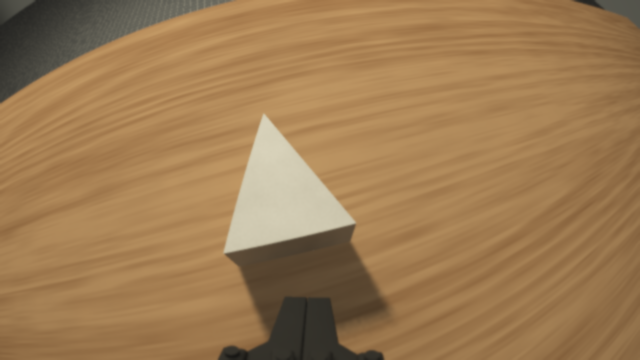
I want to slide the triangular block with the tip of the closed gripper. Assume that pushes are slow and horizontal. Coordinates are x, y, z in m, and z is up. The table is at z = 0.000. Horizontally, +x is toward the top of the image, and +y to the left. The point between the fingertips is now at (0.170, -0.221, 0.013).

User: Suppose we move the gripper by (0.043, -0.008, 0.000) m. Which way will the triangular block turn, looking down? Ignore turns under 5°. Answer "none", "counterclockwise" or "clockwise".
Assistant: counterclockwise
